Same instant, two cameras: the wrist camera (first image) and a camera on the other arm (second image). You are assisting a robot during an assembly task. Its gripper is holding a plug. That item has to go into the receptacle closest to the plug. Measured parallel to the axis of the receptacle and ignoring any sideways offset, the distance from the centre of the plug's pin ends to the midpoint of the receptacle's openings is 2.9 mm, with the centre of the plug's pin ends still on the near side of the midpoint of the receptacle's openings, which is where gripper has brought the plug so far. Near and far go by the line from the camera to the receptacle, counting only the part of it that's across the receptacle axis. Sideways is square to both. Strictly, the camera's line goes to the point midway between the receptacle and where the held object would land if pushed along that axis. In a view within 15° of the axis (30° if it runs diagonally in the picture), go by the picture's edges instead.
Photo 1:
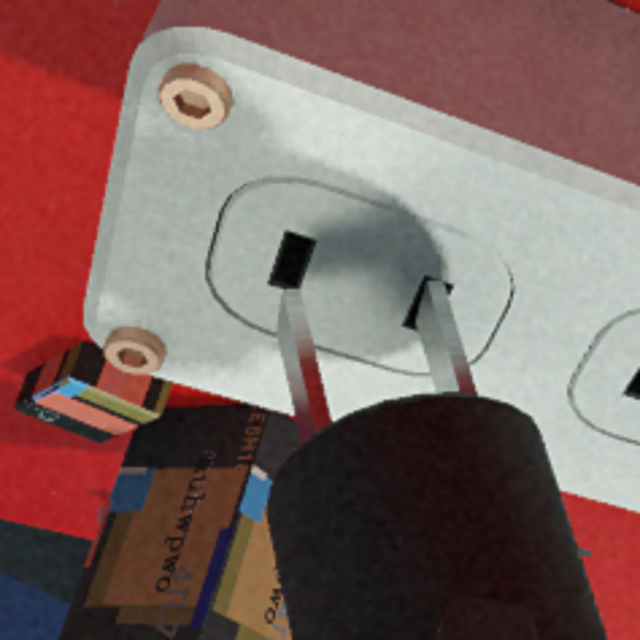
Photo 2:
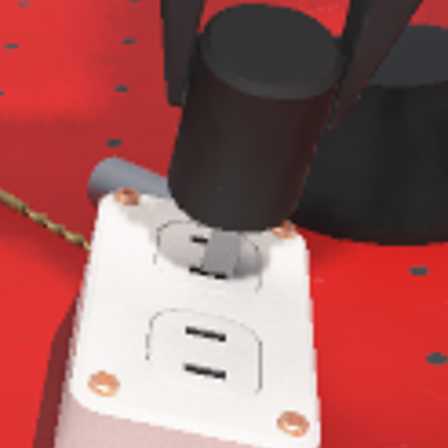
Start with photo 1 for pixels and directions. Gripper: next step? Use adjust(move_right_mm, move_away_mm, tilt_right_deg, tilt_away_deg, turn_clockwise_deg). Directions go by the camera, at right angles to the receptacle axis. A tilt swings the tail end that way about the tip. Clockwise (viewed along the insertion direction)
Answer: adjust(-0.3, 0.7, -23, -4, 7)

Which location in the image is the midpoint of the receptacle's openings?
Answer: (360, 284)

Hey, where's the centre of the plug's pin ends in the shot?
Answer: (359, 302)

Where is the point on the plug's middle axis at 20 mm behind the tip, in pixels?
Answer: (409, 490)

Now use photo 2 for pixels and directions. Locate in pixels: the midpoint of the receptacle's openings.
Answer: (208, 257)

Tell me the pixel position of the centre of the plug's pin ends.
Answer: (215, 246)

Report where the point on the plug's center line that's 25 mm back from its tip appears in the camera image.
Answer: (238, 165)

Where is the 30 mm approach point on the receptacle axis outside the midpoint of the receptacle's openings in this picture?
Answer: (242, 124)

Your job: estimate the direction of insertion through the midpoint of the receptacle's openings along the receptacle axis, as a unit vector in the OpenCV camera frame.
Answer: [-0.19, 0.88, 0.44]

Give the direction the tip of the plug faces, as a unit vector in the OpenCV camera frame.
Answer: [-0.12, 0.64, 0.76]

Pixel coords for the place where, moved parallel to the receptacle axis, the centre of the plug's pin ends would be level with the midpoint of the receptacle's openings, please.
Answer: (211, 258)

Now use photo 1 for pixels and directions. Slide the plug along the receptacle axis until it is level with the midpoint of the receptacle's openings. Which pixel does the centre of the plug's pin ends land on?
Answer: (365, 280)
